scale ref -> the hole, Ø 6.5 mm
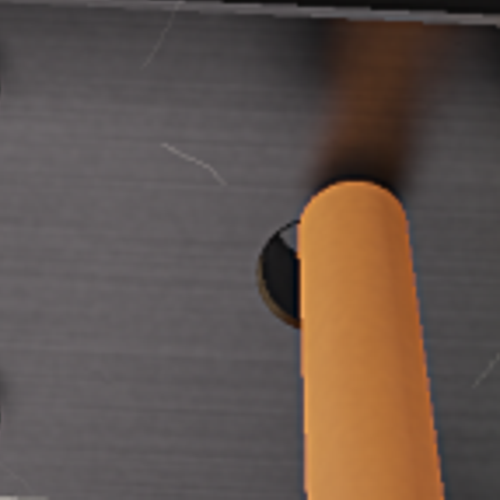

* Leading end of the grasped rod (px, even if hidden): (352, 224)
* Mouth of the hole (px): (319, 275)
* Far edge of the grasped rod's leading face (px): (348, 263)
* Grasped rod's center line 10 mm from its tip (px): (362, 343)
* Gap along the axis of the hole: 2 mm
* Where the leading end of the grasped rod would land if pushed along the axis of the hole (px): (354, 210)
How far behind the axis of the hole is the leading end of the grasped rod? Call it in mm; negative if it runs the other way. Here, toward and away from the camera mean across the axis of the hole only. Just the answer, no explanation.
-4
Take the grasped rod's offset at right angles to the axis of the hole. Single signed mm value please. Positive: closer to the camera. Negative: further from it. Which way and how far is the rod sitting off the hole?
4
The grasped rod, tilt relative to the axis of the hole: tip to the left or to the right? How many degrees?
6° left
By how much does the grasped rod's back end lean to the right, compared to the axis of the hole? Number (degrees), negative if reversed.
6
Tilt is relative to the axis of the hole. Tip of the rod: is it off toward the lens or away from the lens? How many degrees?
Toward the lens, 4°
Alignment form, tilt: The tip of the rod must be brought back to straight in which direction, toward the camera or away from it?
The tip must be brought back 4° away from the camera.
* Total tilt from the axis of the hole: 7°
